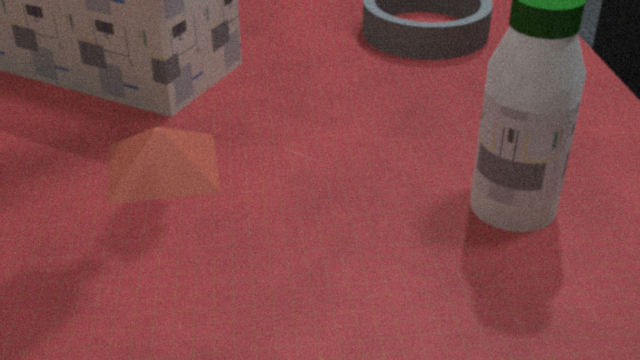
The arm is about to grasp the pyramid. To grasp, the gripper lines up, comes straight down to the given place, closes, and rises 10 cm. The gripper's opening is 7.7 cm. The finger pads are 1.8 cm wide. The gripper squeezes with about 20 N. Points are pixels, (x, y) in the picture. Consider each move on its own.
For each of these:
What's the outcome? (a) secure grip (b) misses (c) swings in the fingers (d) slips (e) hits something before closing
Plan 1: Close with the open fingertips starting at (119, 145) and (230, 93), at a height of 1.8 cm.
d
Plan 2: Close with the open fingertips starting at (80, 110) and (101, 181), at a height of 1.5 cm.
b
